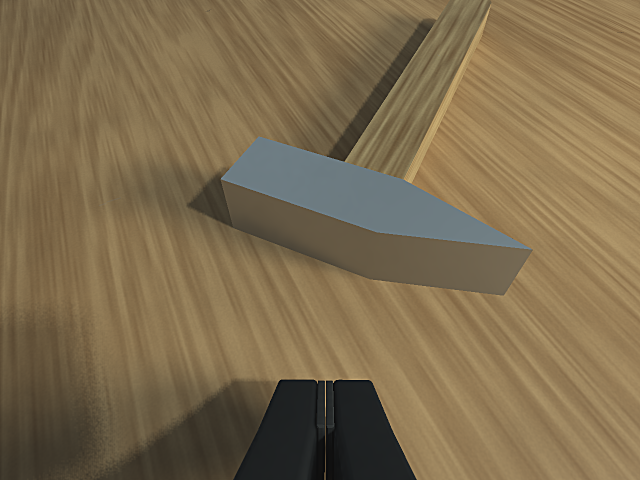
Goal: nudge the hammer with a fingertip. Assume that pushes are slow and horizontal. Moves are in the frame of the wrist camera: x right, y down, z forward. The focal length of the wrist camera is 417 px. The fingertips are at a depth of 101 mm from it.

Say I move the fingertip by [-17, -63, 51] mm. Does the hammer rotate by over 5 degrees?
Yes.

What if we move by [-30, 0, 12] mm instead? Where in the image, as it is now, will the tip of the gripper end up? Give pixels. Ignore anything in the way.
[214, 398]

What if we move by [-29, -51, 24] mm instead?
[229, 212]

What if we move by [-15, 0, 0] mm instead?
[262, 417]
